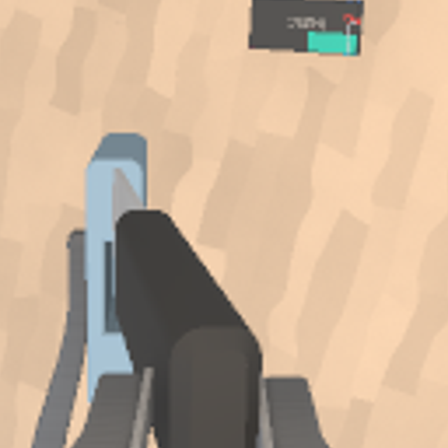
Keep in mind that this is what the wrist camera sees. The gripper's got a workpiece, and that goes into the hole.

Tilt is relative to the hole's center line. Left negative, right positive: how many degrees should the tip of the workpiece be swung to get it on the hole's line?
8°
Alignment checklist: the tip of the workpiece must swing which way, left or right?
right
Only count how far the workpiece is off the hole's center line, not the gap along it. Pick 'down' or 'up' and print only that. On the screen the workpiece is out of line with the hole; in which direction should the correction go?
down
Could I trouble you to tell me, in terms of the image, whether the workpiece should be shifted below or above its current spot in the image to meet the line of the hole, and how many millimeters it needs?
Below, 21.5 mm
